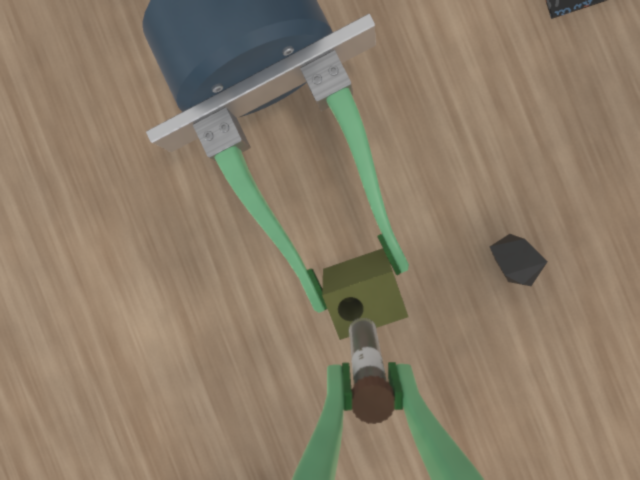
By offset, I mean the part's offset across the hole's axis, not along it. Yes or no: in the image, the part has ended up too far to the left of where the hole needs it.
No
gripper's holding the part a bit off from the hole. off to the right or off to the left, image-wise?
to the right
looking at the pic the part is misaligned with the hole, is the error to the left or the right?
to the right
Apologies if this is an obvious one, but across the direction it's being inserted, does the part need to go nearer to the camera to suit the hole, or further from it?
further
